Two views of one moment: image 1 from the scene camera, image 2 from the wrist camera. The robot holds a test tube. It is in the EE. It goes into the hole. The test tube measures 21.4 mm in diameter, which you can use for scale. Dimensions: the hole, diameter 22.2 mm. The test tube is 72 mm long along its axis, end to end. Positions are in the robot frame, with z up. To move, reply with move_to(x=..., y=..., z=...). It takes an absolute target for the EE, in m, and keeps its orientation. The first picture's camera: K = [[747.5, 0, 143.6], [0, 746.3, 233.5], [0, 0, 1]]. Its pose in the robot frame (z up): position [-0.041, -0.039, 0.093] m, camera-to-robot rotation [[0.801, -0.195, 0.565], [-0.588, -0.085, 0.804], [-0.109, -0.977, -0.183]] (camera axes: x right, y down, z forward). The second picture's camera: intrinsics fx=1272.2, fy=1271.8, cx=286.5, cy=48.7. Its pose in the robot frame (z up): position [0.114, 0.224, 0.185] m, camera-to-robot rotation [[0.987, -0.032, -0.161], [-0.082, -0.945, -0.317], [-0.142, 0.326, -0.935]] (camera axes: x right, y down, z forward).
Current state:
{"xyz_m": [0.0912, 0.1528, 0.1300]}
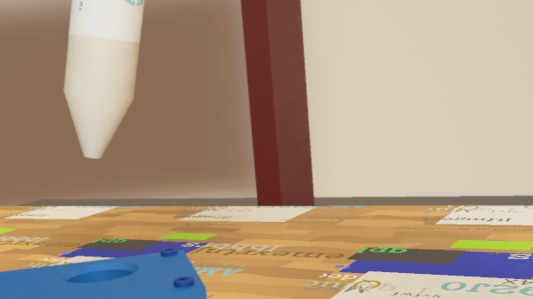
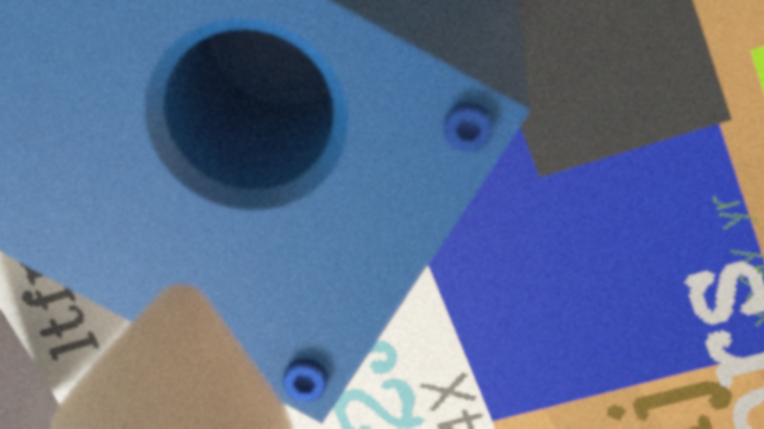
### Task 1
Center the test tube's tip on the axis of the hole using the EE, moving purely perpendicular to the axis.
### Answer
move_to(x=0.0915, y=0.1578, z=0.1300)
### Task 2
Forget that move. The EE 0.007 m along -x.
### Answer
move_to(x=0.0842, y=0.1528, z=0.1300)
